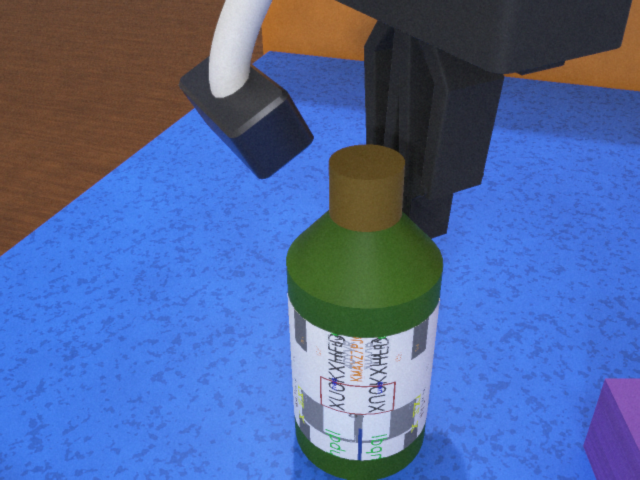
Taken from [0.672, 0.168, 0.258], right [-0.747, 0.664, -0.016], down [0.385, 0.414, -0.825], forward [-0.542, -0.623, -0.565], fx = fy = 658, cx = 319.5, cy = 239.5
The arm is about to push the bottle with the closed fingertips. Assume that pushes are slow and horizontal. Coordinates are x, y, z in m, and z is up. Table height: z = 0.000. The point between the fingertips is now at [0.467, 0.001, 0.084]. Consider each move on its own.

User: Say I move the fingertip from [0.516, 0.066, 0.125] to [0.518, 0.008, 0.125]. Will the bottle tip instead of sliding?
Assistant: Yes.

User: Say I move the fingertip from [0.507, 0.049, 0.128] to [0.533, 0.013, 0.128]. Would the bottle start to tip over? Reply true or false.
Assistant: true

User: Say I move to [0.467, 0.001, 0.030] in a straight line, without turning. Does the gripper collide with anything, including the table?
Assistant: Yes
